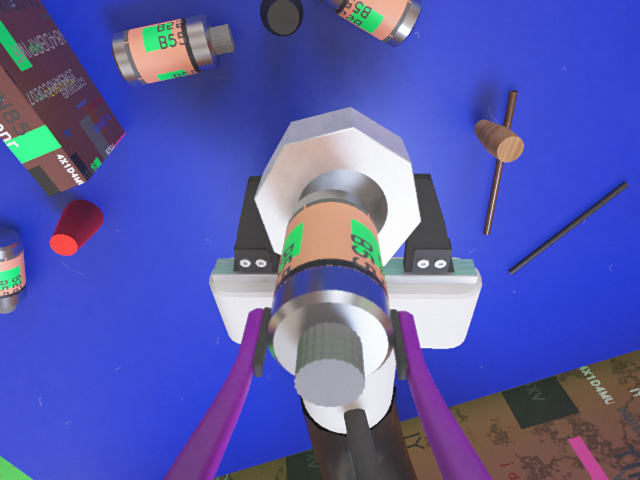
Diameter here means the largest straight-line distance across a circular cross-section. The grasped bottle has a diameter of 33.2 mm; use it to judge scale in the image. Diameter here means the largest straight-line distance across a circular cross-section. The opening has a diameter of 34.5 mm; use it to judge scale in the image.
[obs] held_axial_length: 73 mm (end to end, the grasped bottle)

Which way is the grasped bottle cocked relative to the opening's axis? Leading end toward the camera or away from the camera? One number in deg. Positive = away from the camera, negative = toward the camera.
0

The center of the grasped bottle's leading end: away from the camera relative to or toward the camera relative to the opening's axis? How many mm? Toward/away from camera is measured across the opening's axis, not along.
Away, 4.3 mm

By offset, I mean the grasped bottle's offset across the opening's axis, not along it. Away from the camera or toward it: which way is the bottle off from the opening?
away
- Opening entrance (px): (342, 211)
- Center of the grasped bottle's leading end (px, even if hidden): (331, 227)
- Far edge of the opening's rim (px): (342, 250)
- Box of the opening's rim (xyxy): [297, 169, 388, 250]
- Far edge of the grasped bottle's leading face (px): (332, 259)
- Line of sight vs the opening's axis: 28 deg
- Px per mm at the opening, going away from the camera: 2.3
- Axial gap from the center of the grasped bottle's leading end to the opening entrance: 4.0 mm
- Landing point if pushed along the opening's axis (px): (331, 222)
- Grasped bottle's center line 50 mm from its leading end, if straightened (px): (330, 316)
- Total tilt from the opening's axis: 0 deg
